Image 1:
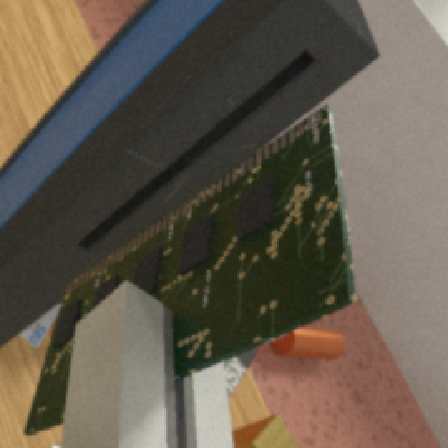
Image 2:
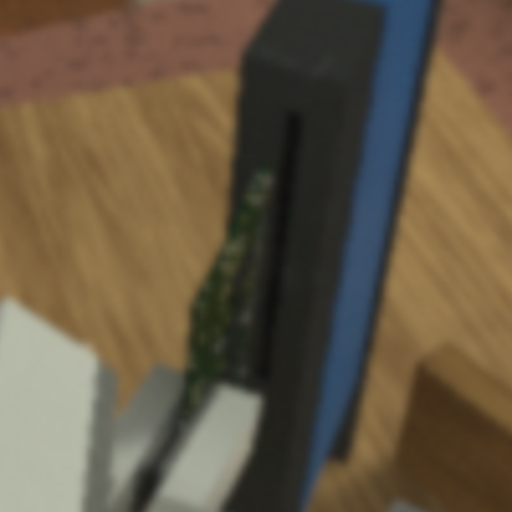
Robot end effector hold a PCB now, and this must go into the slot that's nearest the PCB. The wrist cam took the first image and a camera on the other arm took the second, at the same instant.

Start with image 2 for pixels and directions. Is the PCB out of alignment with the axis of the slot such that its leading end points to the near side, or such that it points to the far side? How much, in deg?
1° to the near side

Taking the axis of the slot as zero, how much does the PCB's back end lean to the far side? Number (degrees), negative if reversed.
1

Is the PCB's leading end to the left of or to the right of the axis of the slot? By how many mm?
1.0 mm left

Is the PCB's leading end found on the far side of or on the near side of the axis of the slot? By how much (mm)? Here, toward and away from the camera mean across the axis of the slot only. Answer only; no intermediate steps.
2.3 mm to the near side

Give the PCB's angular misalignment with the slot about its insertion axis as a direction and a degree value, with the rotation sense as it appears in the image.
clockwise 2 deg

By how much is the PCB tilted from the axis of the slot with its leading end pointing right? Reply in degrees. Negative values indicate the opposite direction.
-1
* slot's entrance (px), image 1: [177, 167]
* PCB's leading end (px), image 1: [175, 213]
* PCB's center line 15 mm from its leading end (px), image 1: [165, 269]
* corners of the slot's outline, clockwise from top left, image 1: [77, 245], [303, 53], [314, 63], [86, 251]
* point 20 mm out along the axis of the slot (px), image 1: [167, 229]
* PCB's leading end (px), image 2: [249, 303]
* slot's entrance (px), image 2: [275, 261]
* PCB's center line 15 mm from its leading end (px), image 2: [226, 353]
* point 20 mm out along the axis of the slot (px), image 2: [246, 320]
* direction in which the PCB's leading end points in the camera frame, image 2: [0.34, -0.65, 0.68]
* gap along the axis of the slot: 17.4 mm
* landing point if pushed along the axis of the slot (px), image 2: [274, 252]
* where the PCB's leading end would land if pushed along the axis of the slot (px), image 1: [183, 160]
